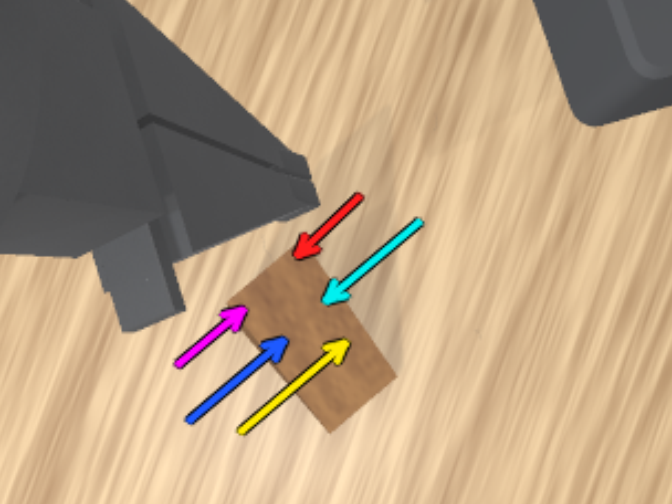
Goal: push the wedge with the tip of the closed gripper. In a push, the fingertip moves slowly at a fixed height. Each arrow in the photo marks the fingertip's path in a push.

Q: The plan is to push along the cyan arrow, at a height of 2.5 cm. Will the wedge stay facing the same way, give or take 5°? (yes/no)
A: yes
